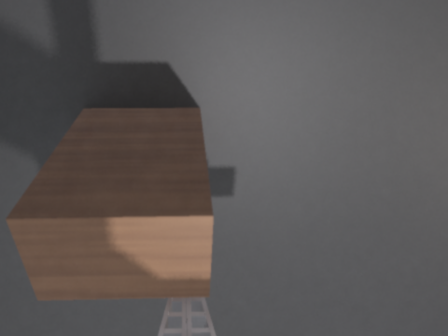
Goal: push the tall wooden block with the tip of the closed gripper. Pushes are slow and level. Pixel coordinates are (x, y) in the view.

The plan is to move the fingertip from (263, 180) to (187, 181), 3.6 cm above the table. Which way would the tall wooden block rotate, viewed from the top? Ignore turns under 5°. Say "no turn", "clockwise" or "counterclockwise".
no turn
